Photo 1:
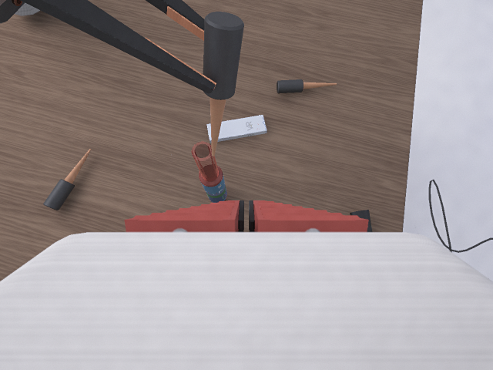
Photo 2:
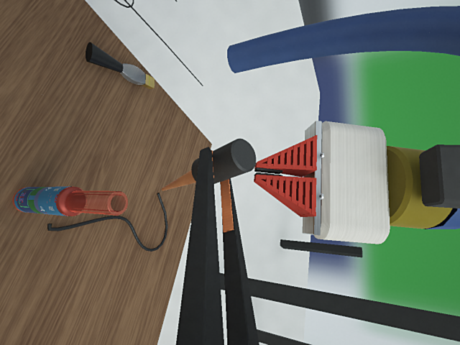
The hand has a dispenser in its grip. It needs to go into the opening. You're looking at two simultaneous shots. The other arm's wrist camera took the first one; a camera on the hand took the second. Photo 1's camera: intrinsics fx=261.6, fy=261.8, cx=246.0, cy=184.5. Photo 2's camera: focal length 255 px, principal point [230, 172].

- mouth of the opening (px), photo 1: [202, 150]
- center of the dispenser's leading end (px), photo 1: [213, 155]
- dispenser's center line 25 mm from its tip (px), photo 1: [215, 127]
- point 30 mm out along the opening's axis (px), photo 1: [195, 132]
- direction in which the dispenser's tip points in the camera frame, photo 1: [-0.16, 0.61, 0.78]
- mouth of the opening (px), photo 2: [118, 203]
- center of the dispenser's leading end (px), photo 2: [162, 189]
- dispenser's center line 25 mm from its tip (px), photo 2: [180, 182]
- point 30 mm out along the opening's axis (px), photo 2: [148, 204]
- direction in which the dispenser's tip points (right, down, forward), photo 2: [-0.66, 0.25, 0.70]
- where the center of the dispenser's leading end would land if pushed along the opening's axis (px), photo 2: [137, 189]
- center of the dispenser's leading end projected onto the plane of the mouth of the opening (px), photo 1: [216, 168]

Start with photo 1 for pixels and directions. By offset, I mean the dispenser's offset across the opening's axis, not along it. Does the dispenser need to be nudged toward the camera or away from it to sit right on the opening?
Away from it

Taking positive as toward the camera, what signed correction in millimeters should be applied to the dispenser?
-19.0 mm

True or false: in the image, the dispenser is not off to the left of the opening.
True

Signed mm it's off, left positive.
-7.0 mm

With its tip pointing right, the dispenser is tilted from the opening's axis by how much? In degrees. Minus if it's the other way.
-15

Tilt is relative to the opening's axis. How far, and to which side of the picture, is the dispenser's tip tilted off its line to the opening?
15° to the left

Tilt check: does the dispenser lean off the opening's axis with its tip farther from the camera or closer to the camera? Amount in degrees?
17 degrees closer
